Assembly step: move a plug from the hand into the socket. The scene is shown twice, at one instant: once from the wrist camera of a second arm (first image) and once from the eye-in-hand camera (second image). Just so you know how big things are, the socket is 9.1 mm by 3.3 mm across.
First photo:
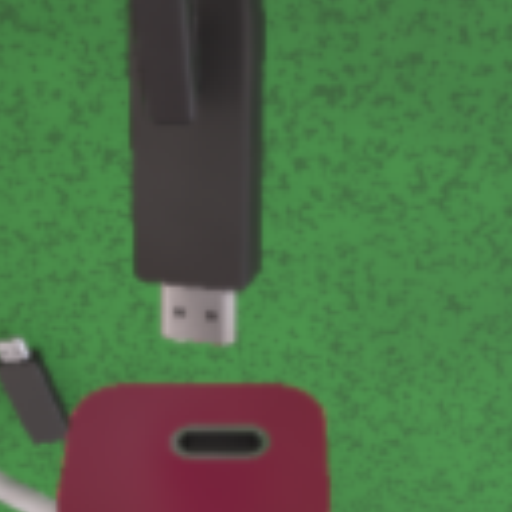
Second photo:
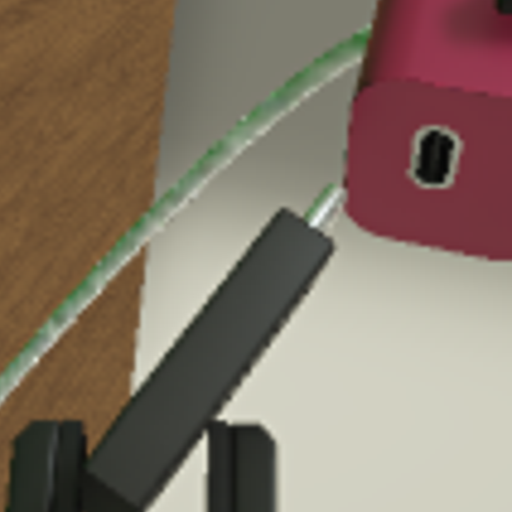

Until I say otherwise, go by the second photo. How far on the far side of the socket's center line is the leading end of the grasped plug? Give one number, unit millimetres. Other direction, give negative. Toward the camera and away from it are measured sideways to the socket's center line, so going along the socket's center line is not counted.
+3.0

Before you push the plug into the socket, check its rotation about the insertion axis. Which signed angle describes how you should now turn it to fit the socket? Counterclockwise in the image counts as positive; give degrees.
+14.4°

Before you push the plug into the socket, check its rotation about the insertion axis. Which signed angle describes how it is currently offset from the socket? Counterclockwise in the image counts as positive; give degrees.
-14.4°

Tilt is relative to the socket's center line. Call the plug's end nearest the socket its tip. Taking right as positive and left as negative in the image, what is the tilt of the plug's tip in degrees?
19.0°

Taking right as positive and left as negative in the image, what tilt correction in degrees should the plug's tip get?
-19.0°

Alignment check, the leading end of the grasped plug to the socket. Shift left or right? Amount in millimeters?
right, 9.3 mm

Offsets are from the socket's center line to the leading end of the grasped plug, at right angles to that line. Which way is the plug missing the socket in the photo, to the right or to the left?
It's missing it to the left.
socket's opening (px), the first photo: (220, 442)
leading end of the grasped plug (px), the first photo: (198, 338)
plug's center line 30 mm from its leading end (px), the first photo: (196, 58)
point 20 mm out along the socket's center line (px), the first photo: (215, 297)
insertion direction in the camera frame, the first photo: [0.00, 0.75, 0.66]
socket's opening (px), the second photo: (434, 158)
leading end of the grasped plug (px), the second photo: (331, 203)
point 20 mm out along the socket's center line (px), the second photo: (400, 321)
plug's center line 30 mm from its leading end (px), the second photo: (165, 423)
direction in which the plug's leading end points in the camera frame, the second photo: [0.56, -0.67, 0.50]
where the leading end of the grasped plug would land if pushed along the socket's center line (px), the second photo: (343, 155)
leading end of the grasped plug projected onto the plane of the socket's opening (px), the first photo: (200, 380)
